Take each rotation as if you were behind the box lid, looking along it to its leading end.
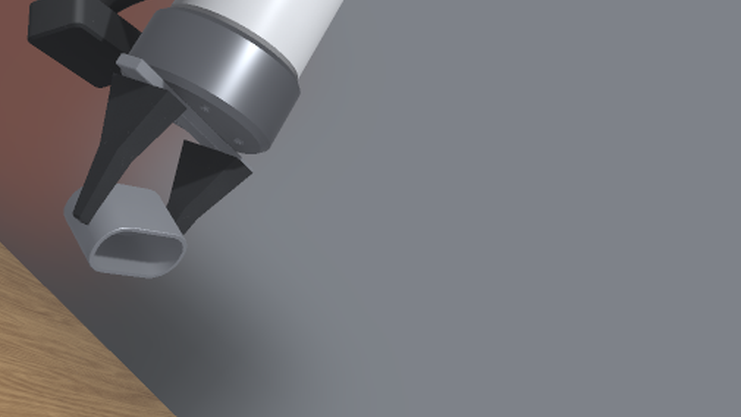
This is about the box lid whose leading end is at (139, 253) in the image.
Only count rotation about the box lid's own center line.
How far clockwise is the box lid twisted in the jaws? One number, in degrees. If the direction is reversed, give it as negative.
24

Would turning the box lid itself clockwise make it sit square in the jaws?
No
